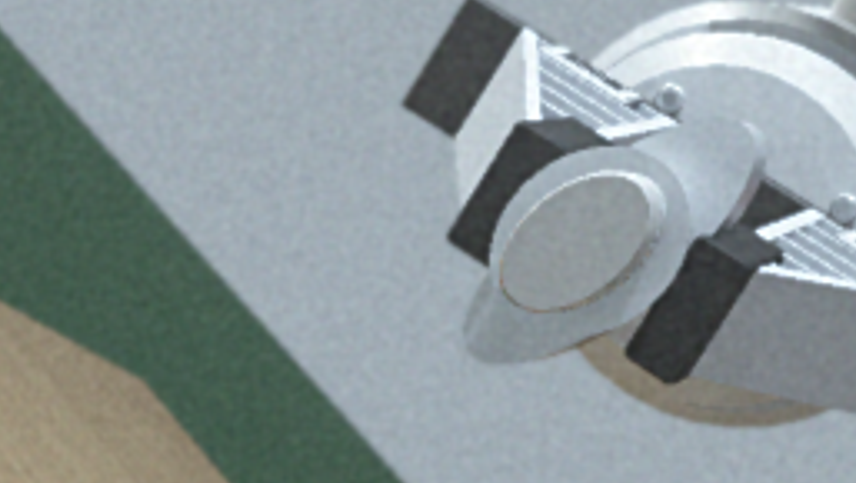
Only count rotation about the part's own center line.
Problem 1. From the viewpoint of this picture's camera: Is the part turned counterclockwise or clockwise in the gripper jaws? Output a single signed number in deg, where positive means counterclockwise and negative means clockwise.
-18.3
